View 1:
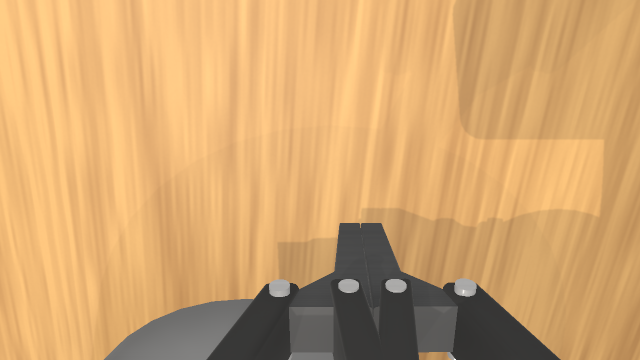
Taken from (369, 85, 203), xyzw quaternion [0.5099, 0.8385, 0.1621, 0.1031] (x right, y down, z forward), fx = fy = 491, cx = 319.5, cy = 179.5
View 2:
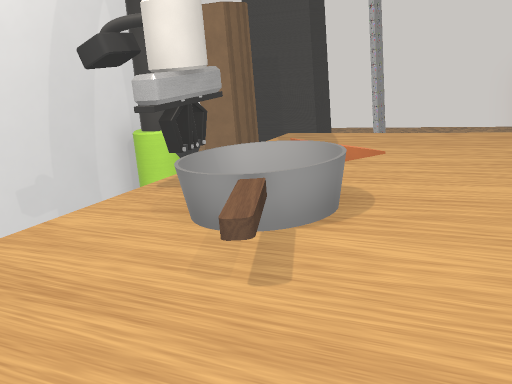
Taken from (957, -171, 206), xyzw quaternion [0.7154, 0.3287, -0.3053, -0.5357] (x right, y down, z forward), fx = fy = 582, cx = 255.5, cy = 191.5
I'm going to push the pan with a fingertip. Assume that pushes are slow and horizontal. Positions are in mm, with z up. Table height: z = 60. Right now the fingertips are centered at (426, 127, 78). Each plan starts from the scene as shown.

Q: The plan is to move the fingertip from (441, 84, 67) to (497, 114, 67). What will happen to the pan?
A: It slides along with almost no turn.

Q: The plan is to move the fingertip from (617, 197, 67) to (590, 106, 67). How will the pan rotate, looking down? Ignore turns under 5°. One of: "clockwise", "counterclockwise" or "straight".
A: clockwise

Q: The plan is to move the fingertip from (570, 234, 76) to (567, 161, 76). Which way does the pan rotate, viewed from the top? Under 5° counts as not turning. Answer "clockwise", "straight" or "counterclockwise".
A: clockwise

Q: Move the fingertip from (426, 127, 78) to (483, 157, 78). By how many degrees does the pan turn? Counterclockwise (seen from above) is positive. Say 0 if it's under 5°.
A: -10
